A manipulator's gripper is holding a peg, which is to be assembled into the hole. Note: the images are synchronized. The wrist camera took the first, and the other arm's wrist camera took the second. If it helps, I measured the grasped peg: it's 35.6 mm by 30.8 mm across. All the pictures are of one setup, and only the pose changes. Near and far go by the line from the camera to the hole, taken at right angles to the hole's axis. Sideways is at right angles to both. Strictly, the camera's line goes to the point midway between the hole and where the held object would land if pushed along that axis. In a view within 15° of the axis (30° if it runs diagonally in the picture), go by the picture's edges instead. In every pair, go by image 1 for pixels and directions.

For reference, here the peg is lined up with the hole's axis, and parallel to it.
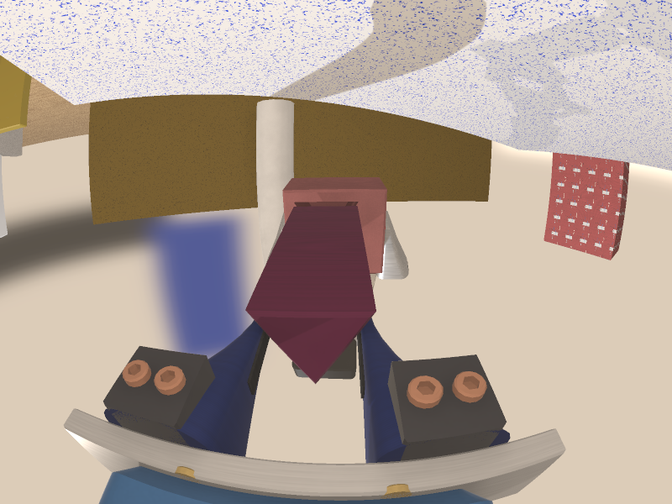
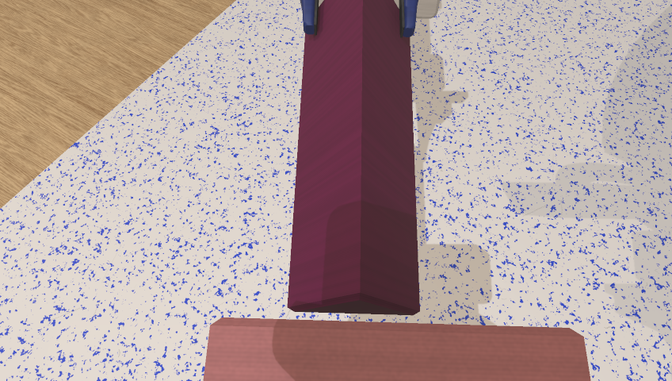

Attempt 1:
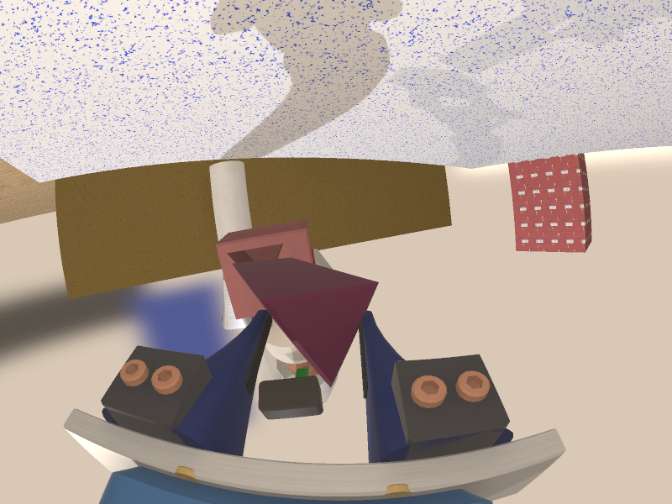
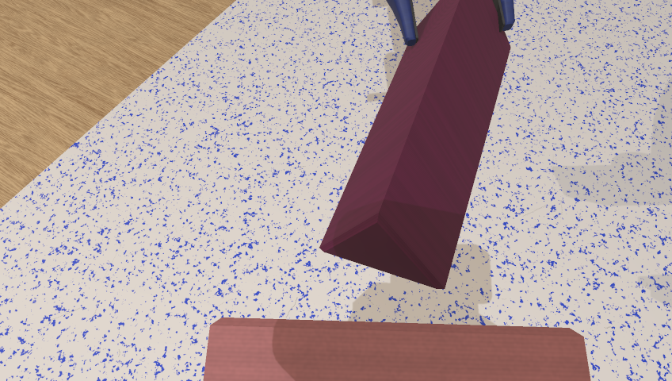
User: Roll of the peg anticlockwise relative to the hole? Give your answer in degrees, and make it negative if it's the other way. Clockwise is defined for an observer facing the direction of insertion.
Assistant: -8

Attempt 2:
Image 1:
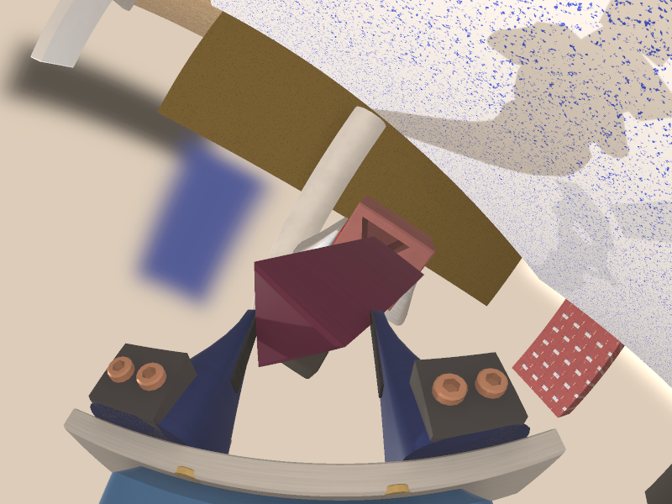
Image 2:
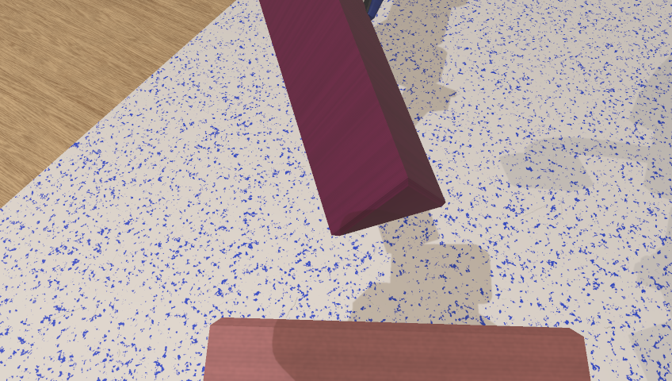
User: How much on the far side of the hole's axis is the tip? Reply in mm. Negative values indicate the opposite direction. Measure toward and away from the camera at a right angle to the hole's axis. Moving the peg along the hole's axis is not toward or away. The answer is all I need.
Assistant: 2.0
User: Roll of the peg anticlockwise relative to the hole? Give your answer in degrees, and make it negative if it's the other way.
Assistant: 1

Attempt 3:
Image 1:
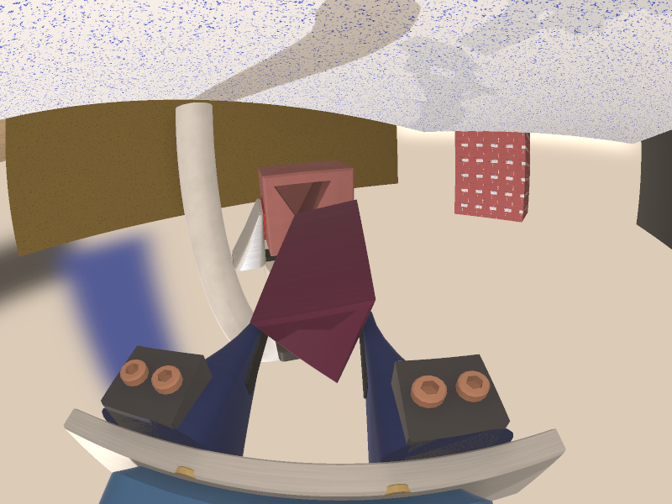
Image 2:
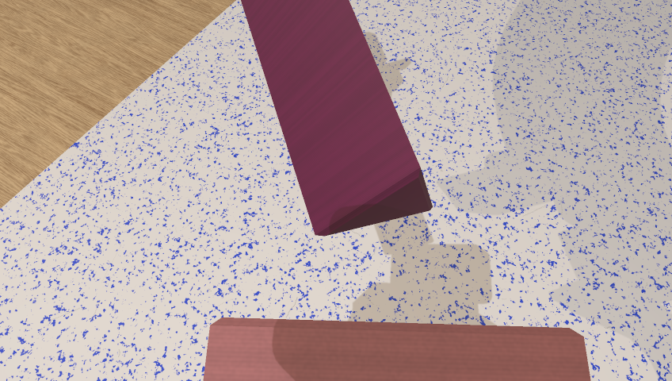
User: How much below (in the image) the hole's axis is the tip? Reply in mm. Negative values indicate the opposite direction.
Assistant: 6.7
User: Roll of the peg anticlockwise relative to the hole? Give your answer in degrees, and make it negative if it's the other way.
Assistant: 13
